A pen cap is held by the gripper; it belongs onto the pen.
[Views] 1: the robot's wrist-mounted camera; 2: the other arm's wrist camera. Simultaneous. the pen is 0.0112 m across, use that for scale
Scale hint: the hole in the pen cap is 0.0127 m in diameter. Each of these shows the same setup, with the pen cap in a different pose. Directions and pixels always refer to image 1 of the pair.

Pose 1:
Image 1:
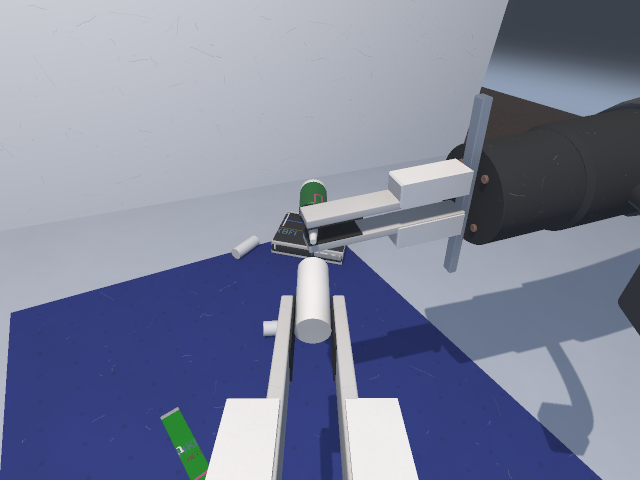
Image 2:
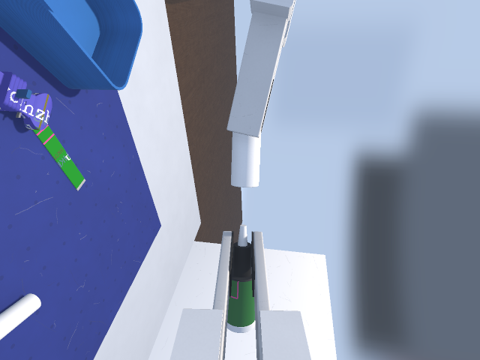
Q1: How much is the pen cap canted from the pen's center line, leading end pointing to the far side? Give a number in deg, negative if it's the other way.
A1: 0

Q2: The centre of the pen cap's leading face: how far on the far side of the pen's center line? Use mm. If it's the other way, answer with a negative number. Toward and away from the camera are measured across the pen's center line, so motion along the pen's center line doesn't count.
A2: 0.0

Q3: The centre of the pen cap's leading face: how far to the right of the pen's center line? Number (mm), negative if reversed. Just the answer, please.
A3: 0.0

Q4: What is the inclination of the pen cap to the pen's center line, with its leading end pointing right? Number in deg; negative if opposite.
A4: 0

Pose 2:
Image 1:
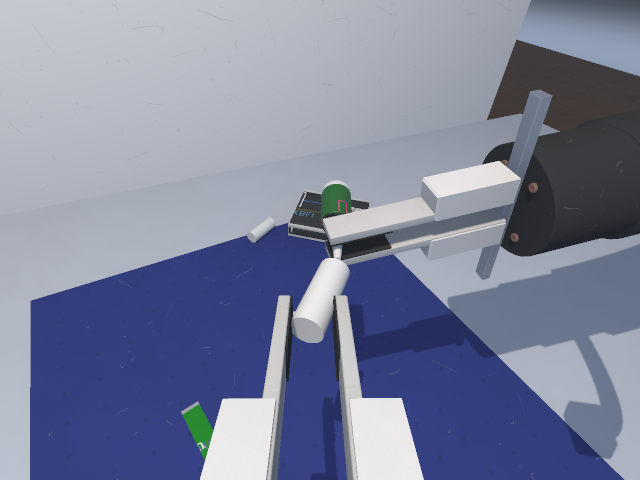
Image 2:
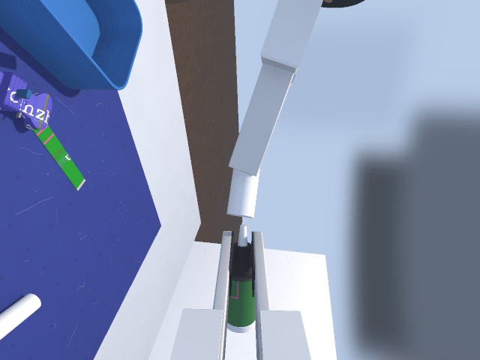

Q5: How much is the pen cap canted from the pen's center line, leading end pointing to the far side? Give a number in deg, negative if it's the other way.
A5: +5

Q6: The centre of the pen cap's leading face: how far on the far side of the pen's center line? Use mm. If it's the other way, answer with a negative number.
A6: +2.0

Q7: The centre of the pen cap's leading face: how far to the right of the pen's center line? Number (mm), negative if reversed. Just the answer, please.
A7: -1.4

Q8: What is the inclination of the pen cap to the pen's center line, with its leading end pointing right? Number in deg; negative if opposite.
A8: +18
